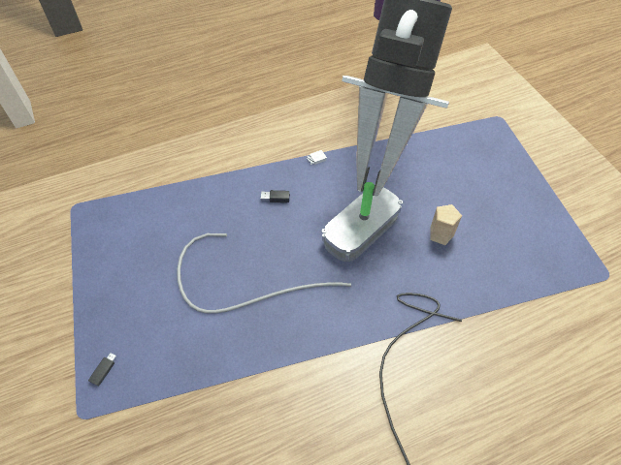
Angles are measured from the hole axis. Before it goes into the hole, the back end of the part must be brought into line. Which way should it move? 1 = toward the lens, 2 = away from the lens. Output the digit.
1
